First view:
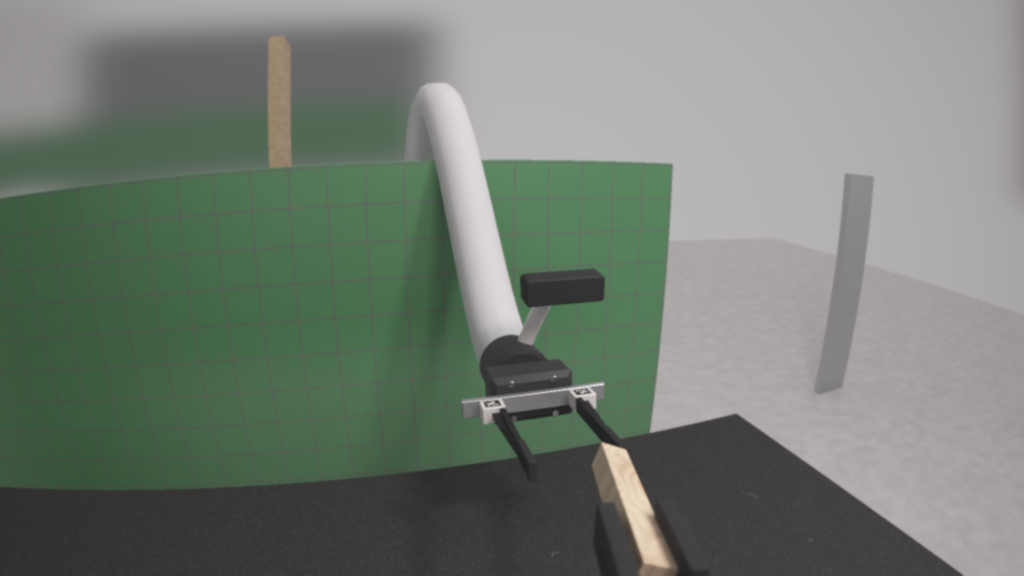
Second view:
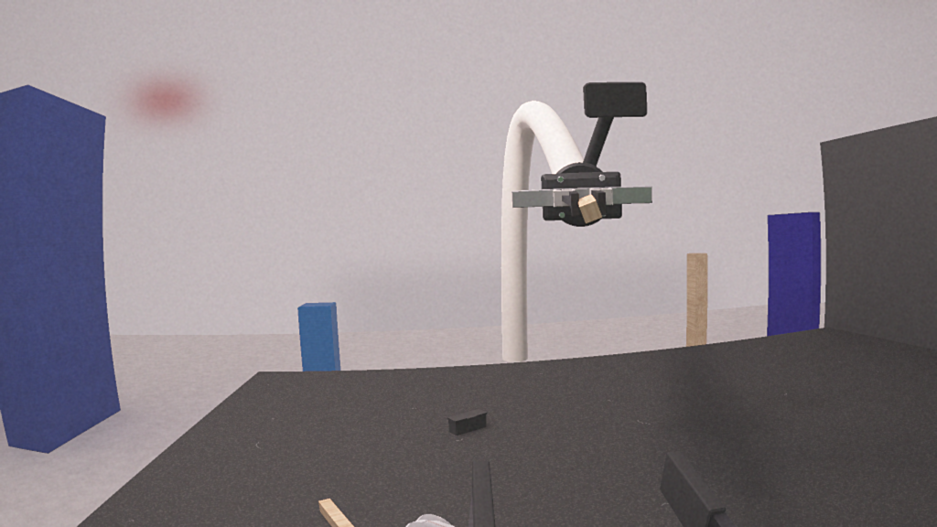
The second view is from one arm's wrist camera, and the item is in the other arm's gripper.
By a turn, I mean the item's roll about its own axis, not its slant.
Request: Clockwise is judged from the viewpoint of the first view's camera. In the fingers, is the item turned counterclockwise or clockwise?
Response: clockwise
